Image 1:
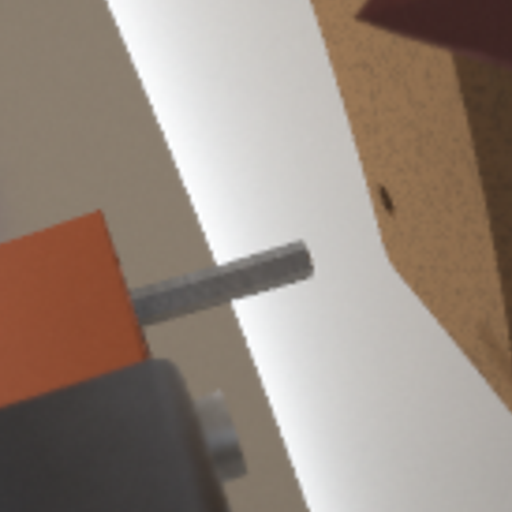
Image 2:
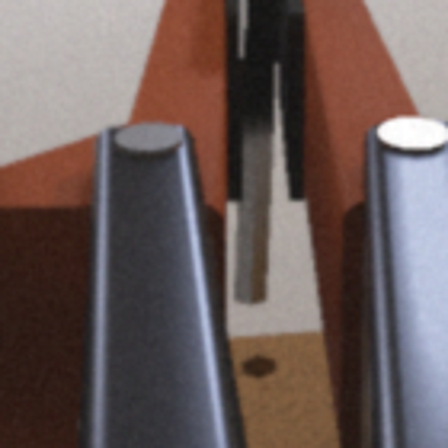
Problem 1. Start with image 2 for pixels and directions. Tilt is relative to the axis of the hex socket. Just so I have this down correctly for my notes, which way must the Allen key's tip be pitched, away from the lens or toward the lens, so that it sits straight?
Away

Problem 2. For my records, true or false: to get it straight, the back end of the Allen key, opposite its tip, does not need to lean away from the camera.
True

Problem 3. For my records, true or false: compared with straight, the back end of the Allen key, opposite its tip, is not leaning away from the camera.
False

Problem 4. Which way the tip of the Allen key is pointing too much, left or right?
It points too much to the left.

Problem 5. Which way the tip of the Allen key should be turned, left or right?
It should be turned to the right.

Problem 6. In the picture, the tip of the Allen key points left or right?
left

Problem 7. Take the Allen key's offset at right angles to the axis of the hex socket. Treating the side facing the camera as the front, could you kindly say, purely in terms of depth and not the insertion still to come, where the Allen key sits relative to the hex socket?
In front of it

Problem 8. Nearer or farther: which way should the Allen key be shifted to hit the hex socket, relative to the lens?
Farther

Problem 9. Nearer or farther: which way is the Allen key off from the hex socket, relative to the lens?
Nearer
